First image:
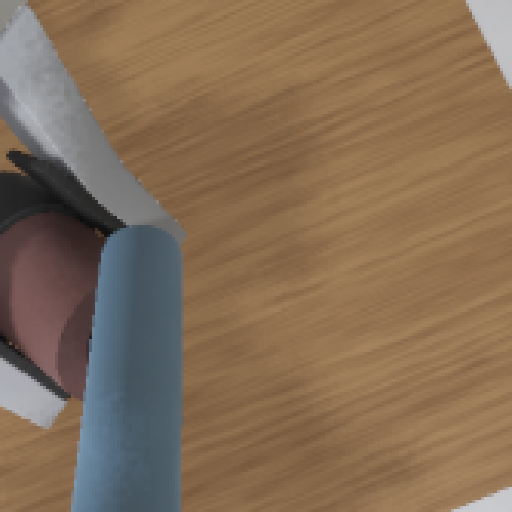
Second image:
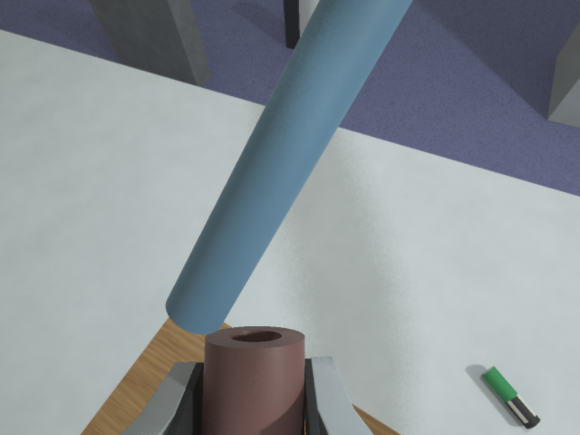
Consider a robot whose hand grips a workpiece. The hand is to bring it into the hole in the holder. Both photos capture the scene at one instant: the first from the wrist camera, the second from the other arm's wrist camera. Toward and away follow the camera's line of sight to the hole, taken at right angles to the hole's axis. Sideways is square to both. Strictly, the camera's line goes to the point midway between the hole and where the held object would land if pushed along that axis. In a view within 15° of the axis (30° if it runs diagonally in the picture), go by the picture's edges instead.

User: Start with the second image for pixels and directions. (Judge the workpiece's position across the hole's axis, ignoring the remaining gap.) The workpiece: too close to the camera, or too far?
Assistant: Too close
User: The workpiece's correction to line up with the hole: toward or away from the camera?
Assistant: Away
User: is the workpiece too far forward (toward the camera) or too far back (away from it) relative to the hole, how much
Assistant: too far forward, 13.0 mm
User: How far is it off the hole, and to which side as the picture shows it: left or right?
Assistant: 13.8 mm to the left
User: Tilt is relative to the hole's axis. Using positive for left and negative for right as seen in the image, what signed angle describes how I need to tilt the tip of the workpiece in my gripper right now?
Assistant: -24°
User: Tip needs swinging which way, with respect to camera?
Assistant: Toward the camera.
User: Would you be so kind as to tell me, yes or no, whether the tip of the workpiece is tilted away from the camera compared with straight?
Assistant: Yes
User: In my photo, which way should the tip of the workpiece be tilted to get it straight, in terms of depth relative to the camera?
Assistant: Toward the camera
